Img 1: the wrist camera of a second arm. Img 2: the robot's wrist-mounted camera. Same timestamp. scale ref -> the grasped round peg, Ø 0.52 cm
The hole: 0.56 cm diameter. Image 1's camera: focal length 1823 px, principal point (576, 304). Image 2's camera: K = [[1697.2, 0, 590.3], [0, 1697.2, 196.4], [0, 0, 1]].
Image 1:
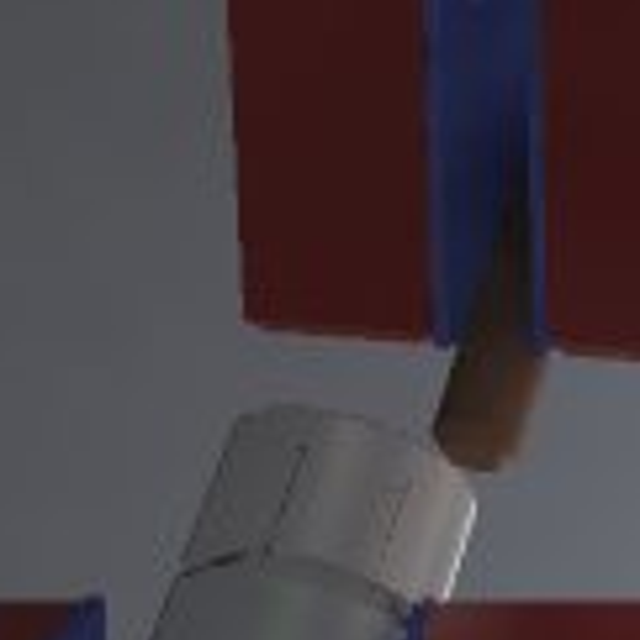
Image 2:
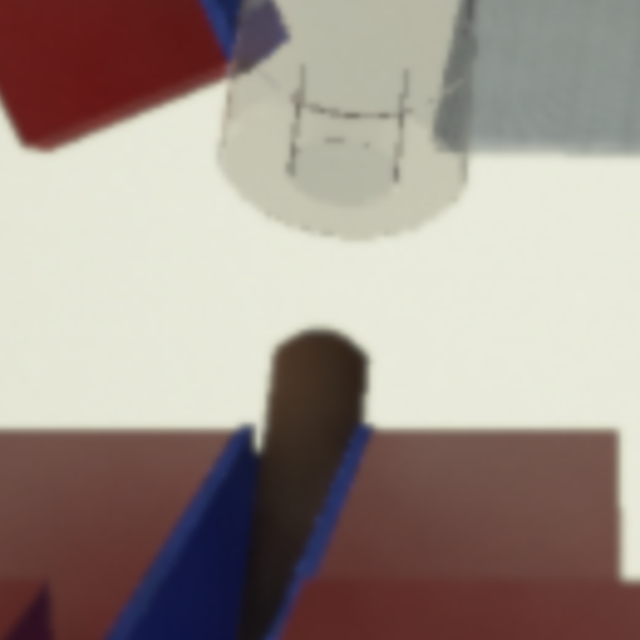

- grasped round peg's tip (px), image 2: (323, 343)
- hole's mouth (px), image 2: (343, 173)
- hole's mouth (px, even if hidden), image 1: (356, 464)
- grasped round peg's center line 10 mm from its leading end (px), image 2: (304, 516)
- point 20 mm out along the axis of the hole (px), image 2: (304, 540)
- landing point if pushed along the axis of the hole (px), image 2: (331, 264)
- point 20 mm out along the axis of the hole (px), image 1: (467, 145)
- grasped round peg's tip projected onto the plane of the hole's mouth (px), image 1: (445, 540)
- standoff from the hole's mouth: 5.0 mm
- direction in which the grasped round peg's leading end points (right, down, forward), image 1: [-0.25, 0.84, -0.48]
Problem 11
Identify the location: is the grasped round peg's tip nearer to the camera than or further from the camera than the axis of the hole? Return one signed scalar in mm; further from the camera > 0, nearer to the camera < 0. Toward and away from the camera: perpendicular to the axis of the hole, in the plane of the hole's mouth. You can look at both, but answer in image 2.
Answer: 8.7
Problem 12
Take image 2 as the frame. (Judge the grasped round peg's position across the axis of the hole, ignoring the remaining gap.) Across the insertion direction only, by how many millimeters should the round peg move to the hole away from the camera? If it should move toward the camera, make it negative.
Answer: -8.7 mm
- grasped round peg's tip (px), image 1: (471, 458)
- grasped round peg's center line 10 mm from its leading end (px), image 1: (519, 305)
